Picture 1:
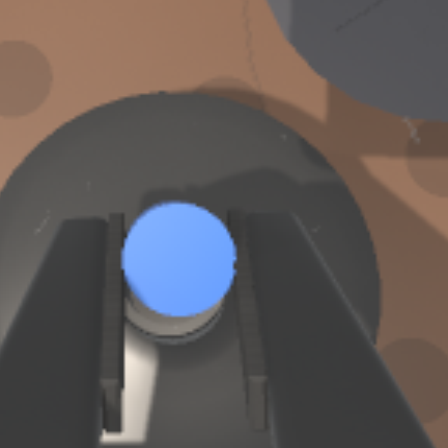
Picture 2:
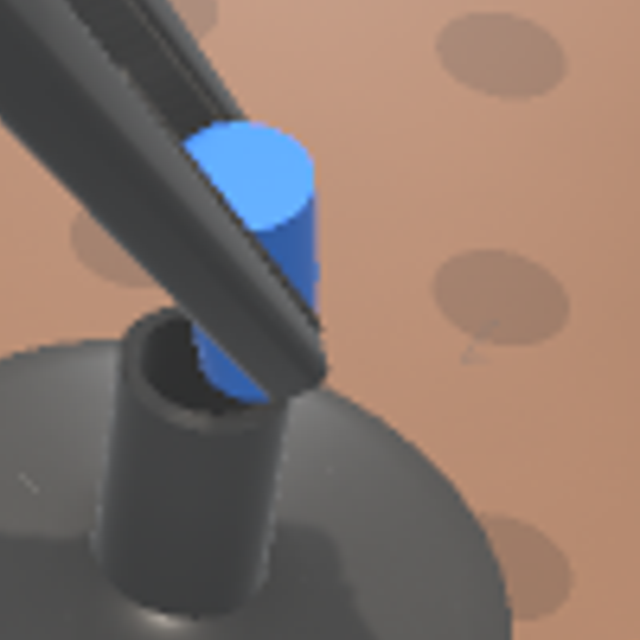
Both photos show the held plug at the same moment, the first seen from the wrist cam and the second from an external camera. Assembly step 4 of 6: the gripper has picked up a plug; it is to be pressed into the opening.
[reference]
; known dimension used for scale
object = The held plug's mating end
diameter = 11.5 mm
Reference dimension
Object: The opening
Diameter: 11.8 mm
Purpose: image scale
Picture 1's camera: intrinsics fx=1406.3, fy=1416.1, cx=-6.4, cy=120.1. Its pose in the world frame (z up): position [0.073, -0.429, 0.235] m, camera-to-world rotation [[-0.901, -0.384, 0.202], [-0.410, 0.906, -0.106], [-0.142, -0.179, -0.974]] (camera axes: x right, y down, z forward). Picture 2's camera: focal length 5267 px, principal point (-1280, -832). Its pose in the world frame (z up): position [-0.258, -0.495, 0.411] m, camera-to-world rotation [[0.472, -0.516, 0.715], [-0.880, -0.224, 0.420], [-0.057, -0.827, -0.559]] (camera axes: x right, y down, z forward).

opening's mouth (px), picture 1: (168, 277)
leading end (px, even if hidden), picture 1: (170, 242)
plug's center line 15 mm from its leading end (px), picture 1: (175, 252)
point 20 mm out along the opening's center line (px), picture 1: (164, 264)
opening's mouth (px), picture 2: (206, 364)
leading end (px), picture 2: (258, 356)
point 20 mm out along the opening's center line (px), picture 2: (230, 201)
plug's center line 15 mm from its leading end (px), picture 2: (247, 242)
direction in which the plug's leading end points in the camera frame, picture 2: [0.23, 0.78, 0.58]
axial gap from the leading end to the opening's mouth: 0.2 cm
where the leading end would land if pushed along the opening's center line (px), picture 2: (256, 368)
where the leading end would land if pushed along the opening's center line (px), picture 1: (171, 243)
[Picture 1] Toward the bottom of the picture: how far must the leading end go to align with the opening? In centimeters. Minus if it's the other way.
0.4
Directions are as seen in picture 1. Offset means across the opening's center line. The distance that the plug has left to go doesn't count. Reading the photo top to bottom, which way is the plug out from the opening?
Toward the top
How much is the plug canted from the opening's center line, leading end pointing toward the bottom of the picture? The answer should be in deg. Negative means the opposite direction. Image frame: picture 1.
-10
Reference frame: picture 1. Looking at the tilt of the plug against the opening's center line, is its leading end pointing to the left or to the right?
left
